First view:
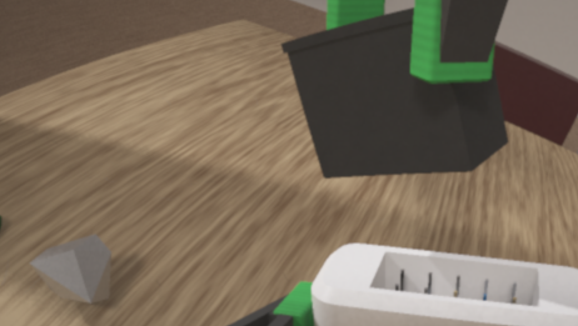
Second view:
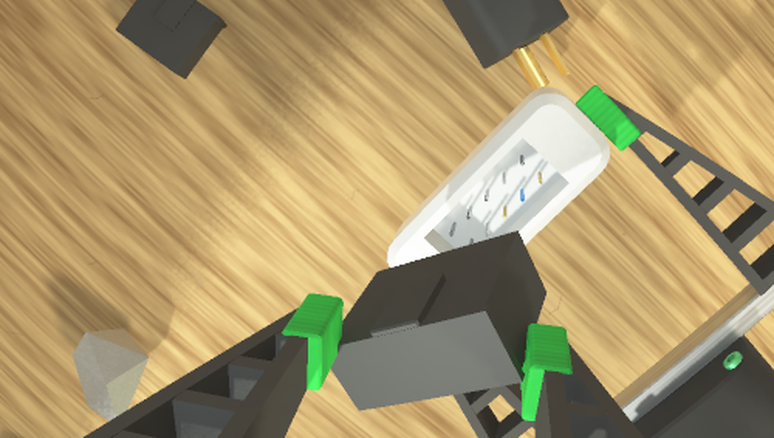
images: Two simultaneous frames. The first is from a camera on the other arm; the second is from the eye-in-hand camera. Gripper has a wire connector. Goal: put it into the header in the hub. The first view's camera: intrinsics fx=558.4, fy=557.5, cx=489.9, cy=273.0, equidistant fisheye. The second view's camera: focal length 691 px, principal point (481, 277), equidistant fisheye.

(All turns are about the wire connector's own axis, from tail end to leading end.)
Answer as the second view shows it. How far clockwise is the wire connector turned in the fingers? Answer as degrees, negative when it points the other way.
-32

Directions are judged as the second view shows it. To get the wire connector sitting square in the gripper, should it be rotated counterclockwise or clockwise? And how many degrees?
Clockwise, 32 degrees
